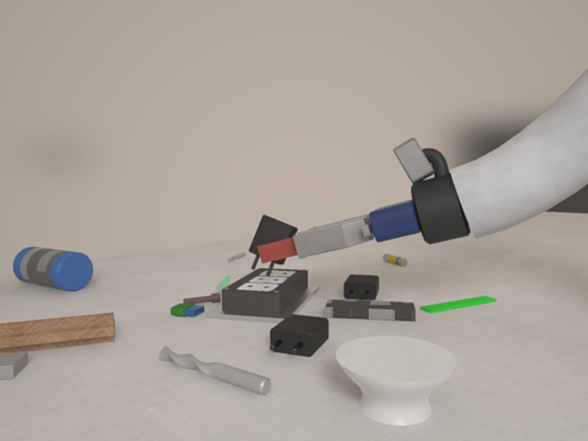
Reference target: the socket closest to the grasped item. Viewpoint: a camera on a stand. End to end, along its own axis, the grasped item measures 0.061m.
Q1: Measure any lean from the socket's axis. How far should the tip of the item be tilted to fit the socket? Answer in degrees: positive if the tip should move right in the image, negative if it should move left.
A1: +23.2°
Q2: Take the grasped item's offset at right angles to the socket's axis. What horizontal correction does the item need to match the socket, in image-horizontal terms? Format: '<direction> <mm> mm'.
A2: left 2.3 mm
